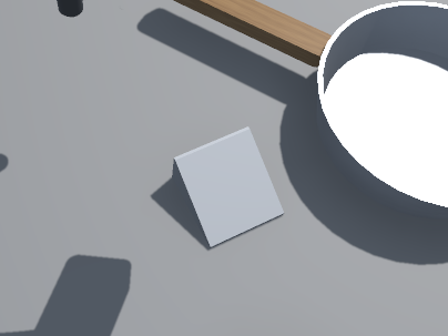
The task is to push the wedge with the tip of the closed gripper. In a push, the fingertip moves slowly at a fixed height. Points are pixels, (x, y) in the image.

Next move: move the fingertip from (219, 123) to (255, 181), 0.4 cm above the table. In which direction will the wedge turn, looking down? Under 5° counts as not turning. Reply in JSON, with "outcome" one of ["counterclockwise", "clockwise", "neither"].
{"outcome": "clockwise"}

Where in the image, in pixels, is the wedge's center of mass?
(223, 179)

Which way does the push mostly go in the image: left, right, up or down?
down
